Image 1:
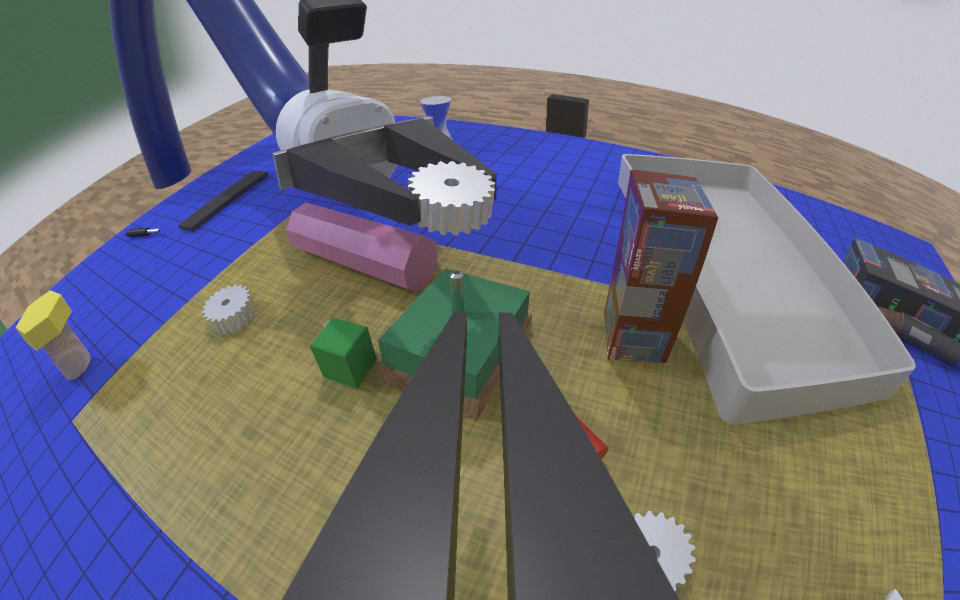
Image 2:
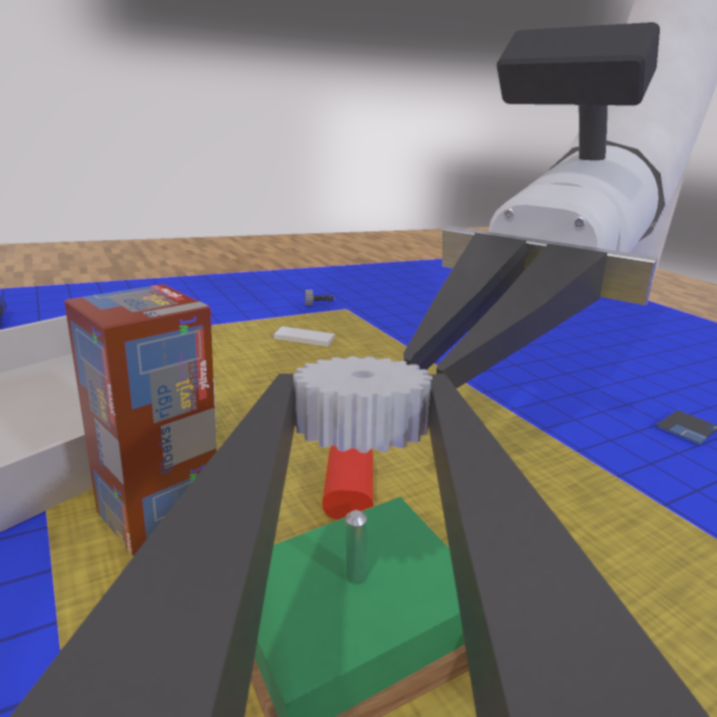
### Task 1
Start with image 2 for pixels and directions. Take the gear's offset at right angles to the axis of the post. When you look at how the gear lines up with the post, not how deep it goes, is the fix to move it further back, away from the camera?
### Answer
Yes
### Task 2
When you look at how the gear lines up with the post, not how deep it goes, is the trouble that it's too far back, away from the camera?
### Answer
No
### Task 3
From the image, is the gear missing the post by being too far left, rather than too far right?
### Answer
No
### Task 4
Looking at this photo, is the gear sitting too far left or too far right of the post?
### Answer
It's sitting too far right.
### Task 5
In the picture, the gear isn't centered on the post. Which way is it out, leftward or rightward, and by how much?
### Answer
Rightward, 1.4 mm
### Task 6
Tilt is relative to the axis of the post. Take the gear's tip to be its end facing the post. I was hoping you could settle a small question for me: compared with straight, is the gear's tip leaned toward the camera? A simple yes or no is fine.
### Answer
Yes
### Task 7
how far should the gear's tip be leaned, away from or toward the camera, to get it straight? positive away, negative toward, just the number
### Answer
+11°
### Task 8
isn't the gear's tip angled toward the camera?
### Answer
yes
